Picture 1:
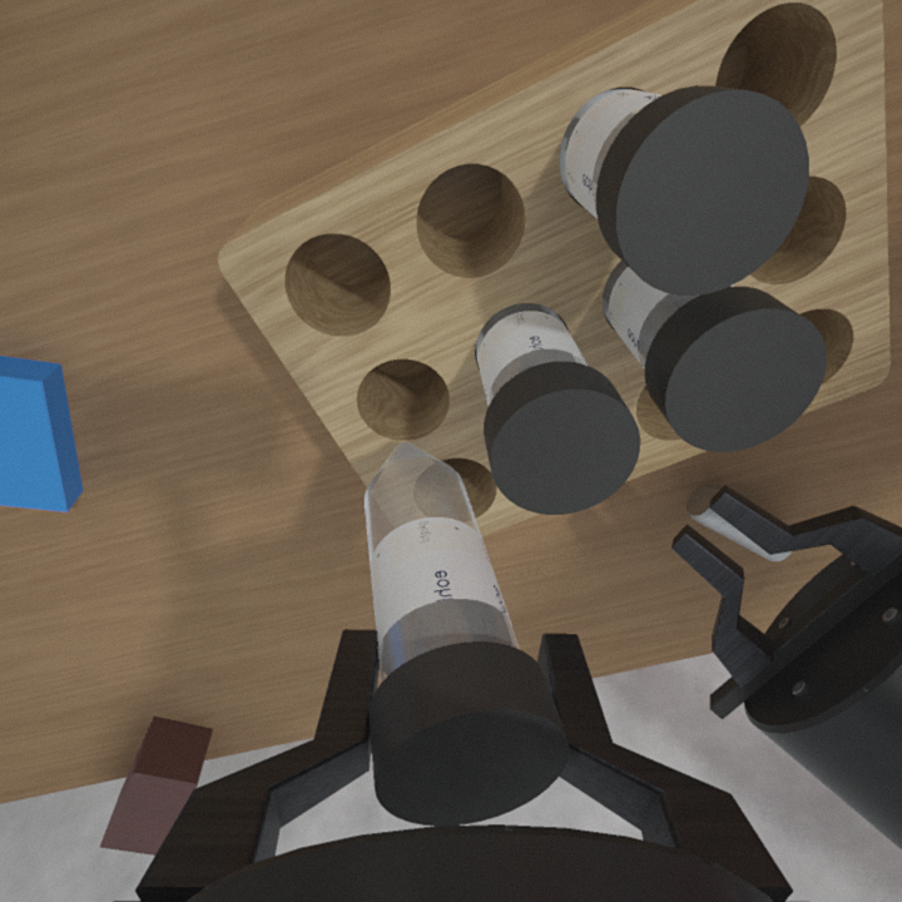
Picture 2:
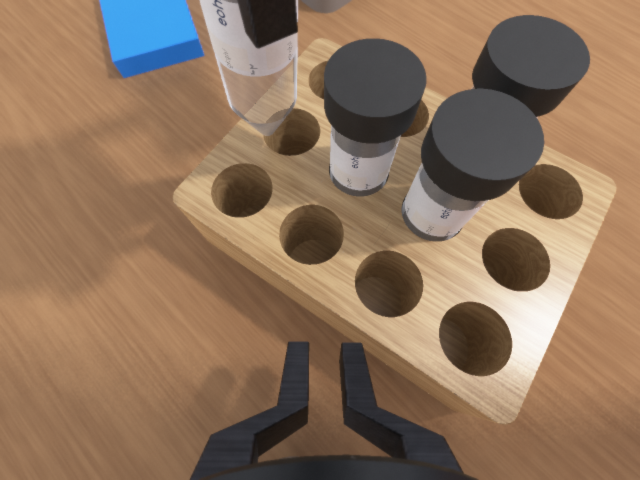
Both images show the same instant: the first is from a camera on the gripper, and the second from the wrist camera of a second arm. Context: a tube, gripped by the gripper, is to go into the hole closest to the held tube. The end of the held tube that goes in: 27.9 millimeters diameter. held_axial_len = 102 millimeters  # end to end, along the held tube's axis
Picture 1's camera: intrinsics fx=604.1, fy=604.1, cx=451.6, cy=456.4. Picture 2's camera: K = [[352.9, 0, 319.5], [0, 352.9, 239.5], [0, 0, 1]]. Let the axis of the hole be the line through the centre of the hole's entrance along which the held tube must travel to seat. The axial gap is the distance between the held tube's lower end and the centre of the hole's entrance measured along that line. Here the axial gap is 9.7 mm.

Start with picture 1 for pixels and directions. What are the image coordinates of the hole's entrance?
(403,401)
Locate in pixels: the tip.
(405,451)
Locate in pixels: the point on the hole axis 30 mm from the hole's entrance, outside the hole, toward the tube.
(403,455)
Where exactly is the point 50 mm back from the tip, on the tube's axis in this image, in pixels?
(428,561)
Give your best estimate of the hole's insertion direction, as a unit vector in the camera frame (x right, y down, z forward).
[-0.07, -0.56, 0.82]
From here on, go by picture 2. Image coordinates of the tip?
(267,129)
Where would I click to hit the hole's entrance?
(291,131)
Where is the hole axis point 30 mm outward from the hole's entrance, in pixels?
(285,85)
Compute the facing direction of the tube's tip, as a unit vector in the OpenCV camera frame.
[-0.07, 0.28, 0.96]
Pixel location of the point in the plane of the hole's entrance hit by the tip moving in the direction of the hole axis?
(270,142)
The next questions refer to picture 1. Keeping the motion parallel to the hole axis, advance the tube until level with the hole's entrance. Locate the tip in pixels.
(405,435)
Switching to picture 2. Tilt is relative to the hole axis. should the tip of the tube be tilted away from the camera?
no
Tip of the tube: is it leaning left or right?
Left.
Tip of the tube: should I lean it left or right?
Right.
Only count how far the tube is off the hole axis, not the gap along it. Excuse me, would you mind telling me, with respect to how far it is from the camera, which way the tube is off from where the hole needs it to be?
Too near the camera
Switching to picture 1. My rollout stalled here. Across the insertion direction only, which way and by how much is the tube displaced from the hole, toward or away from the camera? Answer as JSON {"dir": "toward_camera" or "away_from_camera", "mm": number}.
{"dir": "away_from_camera", "mm": 12.3}
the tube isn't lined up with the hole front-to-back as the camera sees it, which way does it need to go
forward, toward the camera
